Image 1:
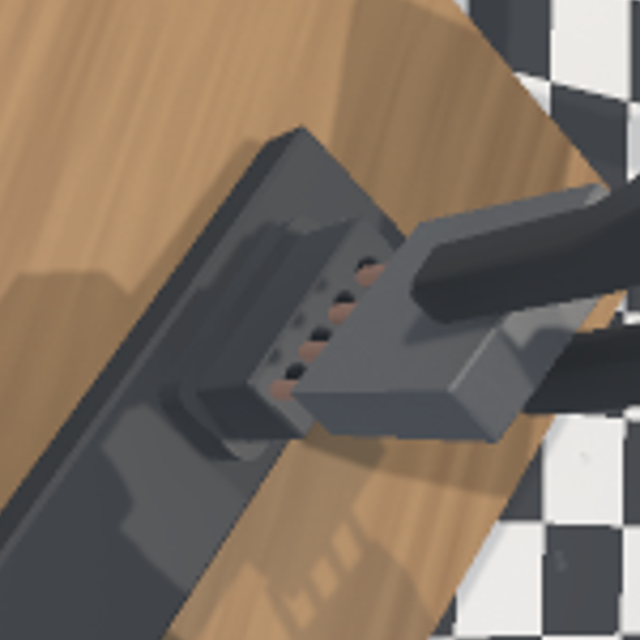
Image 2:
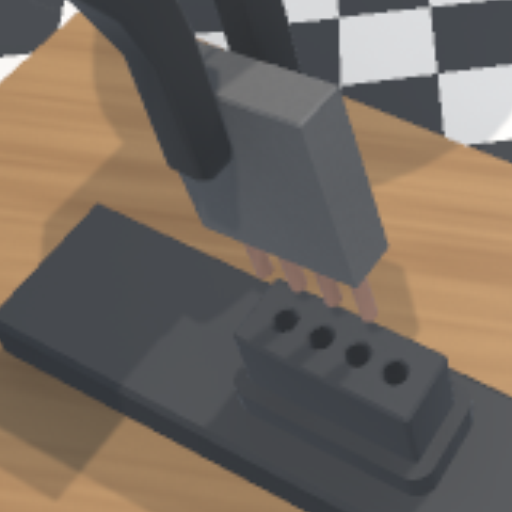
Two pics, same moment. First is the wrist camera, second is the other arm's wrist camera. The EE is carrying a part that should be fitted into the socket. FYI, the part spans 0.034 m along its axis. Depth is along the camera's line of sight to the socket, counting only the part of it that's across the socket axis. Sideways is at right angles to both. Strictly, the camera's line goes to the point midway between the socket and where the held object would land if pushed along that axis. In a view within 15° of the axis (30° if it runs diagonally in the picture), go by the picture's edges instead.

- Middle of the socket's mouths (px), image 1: [334, 324]
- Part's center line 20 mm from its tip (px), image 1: [439, 321]
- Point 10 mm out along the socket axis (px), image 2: [325, 299]
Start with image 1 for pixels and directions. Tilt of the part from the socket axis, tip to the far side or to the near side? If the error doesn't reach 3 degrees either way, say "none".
Far side
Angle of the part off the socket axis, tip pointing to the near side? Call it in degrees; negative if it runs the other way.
-6.8
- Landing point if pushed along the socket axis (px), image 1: [297, 337]
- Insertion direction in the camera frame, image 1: [-0.46, 0.03, 0.89]
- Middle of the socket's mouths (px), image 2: [338, 345]
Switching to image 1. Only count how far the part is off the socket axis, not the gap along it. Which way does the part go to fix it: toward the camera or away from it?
Away from the camera, 5.0 mm.
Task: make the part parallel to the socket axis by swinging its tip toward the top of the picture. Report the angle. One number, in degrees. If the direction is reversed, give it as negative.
-2.8
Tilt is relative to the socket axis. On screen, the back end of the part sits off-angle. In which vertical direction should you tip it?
Up
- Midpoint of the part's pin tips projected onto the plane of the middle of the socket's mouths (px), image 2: [322, 312]
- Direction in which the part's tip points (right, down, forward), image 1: [-0.36, -0.05, 0.93]
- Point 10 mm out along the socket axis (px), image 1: [395, 312]
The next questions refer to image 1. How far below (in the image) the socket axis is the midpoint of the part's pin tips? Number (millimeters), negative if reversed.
0.6
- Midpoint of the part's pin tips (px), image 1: [322, 333]
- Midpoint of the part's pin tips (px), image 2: [316, 292]
